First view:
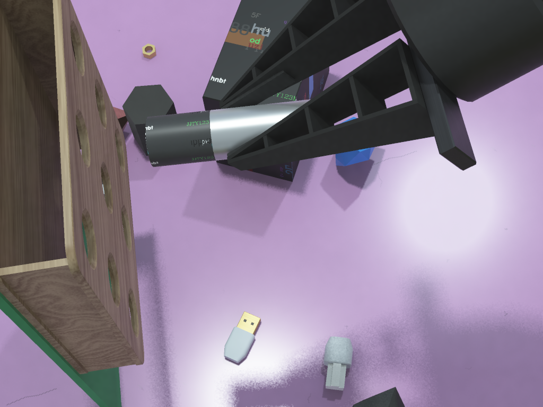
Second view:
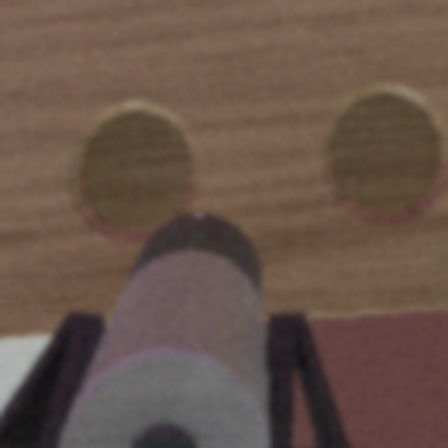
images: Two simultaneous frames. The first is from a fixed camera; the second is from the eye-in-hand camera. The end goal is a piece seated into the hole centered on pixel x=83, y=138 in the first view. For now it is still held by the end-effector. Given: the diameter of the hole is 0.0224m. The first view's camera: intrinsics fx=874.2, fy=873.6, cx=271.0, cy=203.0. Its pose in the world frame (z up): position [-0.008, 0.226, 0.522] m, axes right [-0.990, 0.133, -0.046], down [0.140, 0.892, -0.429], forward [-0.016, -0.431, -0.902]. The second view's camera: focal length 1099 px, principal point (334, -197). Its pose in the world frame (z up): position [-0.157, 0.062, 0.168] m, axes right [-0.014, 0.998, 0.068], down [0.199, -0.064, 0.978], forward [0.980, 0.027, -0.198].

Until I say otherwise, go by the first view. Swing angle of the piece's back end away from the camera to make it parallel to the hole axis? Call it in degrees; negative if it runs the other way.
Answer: 4
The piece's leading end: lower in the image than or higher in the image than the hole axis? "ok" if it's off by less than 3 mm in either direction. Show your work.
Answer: Tip at (150, 142), hole at (83, 138)
Gap along the axis ≈ 30.6 mm
Pushed straight in, it lands at (77, 153)
Its miss has a component of 13.7 px down in the image
Scale that way ≈ 2.35 px/mm
Offset = 13.7 / 2.35 = 5.8 mm
So: lower
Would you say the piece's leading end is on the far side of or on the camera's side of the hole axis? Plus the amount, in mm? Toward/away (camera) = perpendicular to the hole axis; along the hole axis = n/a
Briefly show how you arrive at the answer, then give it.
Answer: The first view: tip at (150, 142), hole at (83, 138)
The second view: tip at (197, 280), hole at (134, 171)
Let g be the gap along the axis, d the offset away from the first view's camera, and s the offset downward in the first view
s ≈ 5.8 mm
In the first view it looks 26.6 mm out along the axis: 0.98 g + 0.17 d = 26.6
In the second view it looks 20.0 mm across the axis (down is positive): -1.0 d + 0.01 s = 20.0
Solving: g = 30.6 mm, d = -19.9 mm
So: camera's side, 19.9 mm
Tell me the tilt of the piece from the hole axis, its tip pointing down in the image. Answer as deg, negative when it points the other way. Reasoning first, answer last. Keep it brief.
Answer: Tip at (150, 142)
30 mm back along its center line: (221, 134)
If it were straight, that would be at (221, 131)
The difference has a component of 3.1 px down in the image
At about 2.41 px/mm, that's 3.1 / 2.41 = 1.3 mm
Its back end leans asin(1.3 / 30) = 2° that way, so its tip points up in the image
So: -2
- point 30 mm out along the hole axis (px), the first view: (151, 128)
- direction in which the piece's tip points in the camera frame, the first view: [-0.99, 0.10, 0.04]
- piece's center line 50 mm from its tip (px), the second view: (177, 390)
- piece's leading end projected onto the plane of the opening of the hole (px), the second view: (217, 243)
